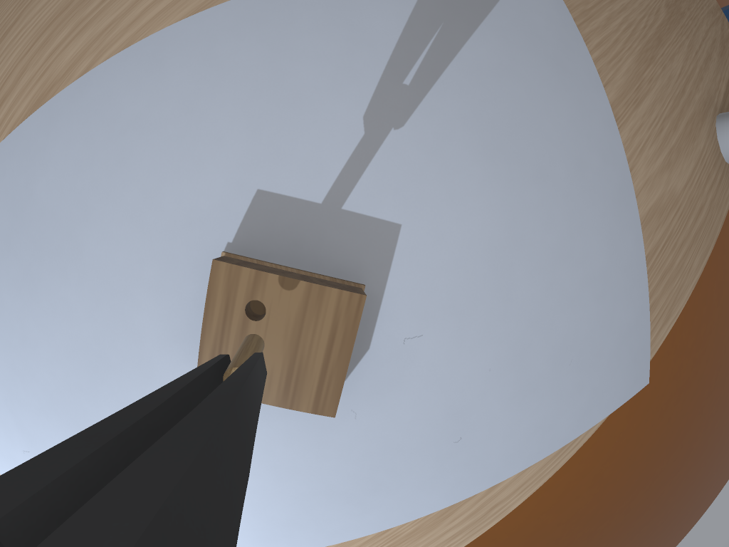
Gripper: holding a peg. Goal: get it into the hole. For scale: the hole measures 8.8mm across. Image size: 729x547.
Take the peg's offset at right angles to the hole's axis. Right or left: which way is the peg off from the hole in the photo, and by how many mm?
Right, 1.4 mm
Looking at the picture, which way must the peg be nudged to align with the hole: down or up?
Up
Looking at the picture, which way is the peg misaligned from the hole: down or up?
Down
